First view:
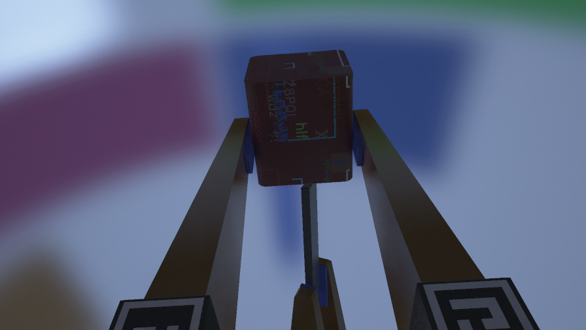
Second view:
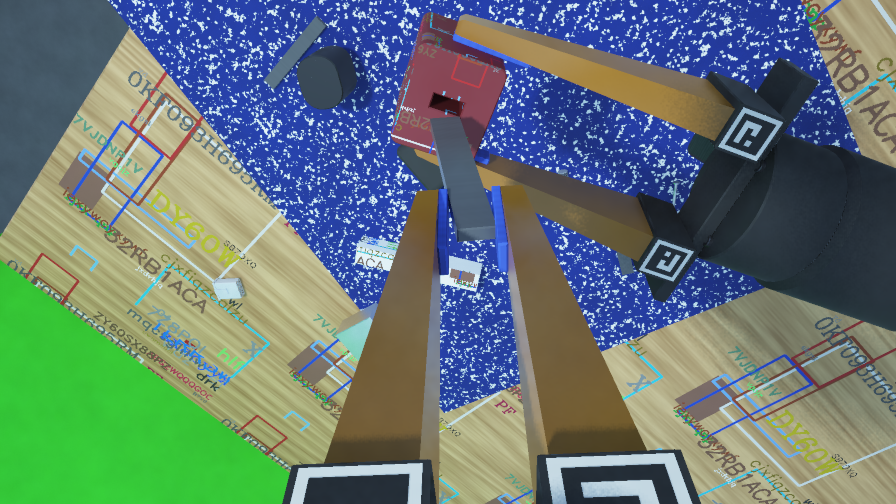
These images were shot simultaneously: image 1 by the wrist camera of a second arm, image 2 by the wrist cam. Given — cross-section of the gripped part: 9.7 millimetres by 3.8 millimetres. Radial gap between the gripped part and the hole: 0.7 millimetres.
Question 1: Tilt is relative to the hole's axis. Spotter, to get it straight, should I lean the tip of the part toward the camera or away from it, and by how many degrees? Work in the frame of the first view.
Toward the camera, 7°
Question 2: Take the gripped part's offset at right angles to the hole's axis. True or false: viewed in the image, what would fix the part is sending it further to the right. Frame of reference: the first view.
False
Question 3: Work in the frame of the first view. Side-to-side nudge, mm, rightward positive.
-2 mm
